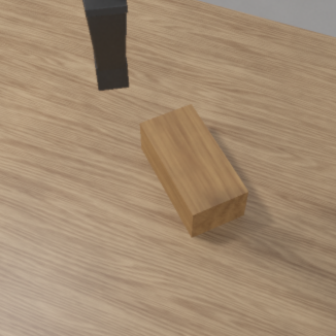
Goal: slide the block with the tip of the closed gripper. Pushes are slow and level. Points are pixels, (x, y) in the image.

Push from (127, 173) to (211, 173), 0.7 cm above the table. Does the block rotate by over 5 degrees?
Yes.
